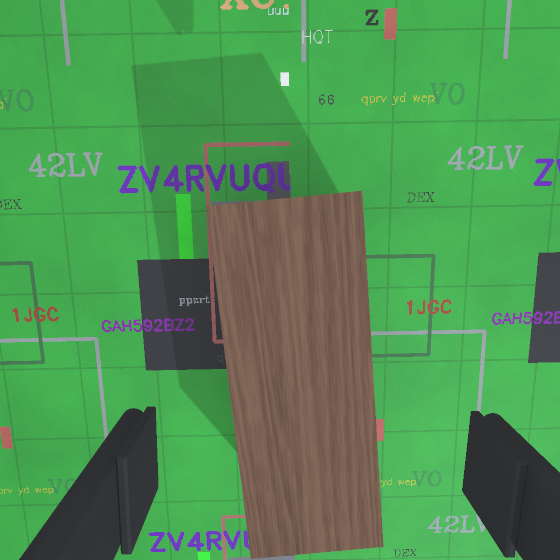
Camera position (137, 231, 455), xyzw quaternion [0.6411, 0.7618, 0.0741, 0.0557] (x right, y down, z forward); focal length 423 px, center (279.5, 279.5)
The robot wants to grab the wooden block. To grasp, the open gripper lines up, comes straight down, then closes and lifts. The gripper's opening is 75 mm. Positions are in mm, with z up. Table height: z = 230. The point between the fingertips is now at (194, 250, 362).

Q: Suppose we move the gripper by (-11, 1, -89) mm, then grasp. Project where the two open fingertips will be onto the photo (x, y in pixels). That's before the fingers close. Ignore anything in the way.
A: (218, 311) and (386, 313)

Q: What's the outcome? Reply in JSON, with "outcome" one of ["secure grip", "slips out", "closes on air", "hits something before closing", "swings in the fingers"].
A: {"outcome": "secure grip"}

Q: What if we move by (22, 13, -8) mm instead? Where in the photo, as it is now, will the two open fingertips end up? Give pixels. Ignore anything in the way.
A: (202, 510) and (477, 513)

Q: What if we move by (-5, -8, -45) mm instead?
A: (171, 354) and (389, 358)

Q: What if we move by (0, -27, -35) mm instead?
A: (104, 371) and (337, 375)

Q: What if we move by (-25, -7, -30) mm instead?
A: (171, 311) and (419, 315)
